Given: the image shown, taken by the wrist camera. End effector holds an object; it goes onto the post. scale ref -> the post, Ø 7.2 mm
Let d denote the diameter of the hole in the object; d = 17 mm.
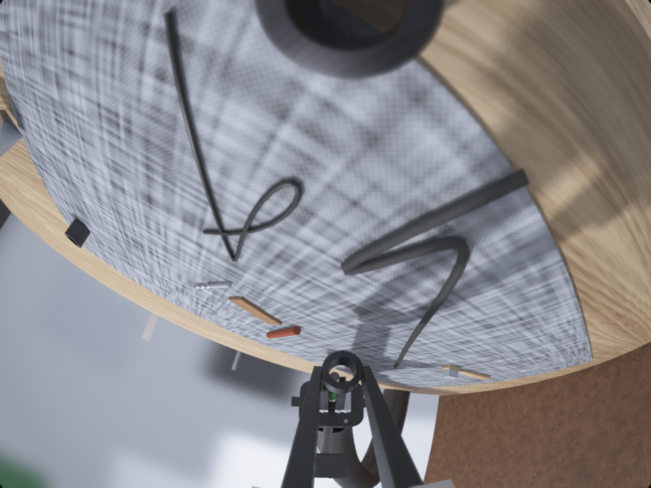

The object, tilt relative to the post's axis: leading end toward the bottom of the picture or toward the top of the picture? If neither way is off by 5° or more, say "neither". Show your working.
Leading end at (340, 376)
20 mm back along its center line: (342, 369)
If it were straight, that would be at (342, 369)
The difference has a component of 0.0 px toward the top of the picture
At about 1.5 px/mm, that's 0.0 / 1.5 = 0.0 mm
Its back end leans asin(0.0 / 20) = 0° that way
Final answer: neither
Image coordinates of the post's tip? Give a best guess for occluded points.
(334, 376)
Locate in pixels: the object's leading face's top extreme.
(340, 359)
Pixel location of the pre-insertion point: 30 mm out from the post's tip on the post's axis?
(335, 365)
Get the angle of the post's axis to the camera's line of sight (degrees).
13°
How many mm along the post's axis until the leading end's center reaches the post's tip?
Unclear when looking along the axis: probably 0 to 9 mm. A look from the side would settle it.
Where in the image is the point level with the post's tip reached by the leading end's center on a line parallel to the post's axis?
(340, 376)
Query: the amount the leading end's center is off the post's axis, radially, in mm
4.5 mm
